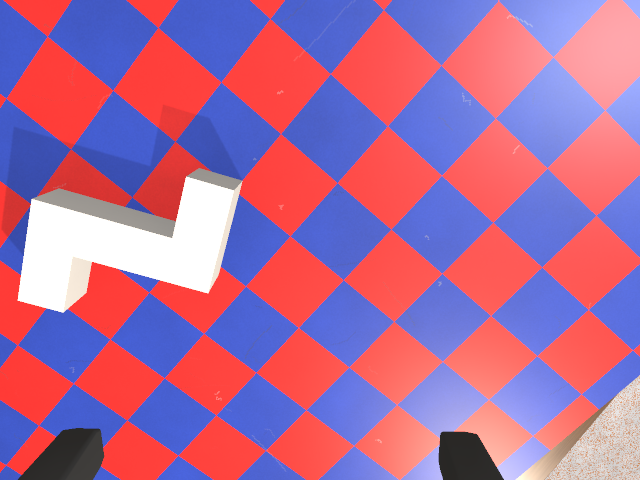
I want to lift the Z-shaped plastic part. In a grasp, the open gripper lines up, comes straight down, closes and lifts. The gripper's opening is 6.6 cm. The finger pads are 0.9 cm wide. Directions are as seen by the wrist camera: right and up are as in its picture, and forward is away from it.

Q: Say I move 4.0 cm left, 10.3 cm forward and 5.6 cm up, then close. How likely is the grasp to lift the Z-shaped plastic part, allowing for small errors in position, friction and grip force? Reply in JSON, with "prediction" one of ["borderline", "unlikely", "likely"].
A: {"prediction": "borderline"}

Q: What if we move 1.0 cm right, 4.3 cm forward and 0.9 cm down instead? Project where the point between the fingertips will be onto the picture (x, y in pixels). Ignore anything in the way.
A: (322, 415)

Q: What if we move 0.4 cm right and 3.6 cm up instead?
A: (290, 260)

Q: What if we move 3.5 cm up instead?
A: (268, 265)

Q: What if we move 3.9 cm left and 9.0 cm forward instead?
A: (189, 348)

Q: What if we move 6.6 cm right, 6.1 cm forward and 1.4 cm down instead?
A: (498, 413)

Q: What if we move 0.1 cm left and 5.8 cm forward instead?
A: (284, 369)
